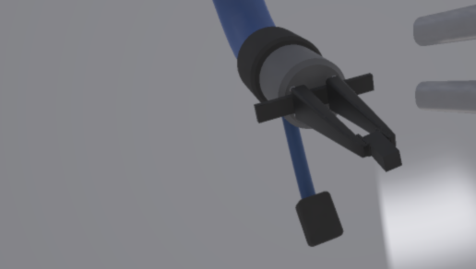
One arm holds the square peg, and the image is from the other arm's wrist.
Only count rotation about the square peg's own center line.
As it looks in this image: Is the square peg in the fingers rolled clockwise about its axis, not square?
no
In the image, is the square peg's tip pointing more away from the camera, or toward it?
toward
